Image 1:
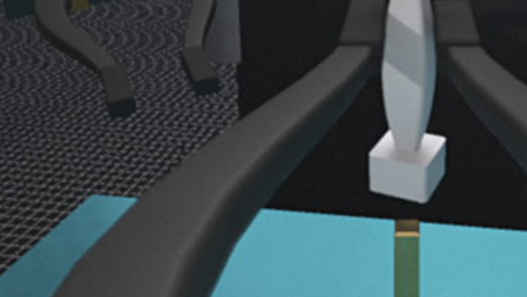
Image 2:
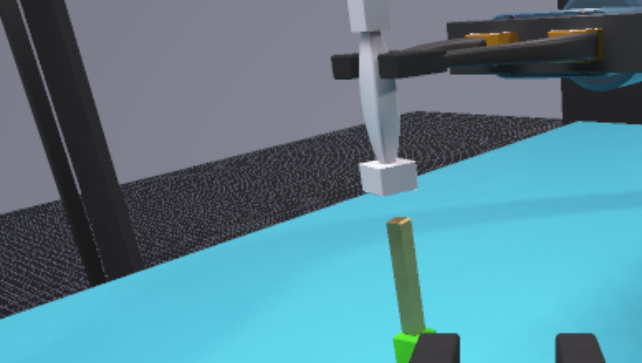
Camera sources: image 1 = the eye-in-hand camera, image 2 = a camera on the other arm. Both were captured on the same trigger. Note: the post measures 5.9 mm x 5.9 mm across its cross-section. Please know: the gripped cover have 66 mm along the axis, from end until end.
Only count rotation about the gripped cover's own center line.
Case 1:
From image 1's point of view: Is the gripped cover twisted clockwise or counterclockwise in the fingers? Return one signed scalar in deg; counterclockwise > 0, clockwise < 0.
-21

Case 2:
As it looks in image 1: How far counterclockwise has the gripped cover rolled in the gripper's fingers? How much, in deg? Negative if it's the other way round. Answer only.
-21

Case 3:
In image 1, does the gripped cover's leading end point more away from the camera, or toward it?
Away

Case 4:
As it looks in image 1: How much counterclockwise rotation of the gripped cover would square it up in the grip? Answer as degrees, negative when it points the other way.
21

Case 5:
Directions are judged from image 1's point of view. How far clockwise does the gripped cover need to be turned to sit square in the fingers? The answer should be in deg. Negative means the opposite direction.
-21
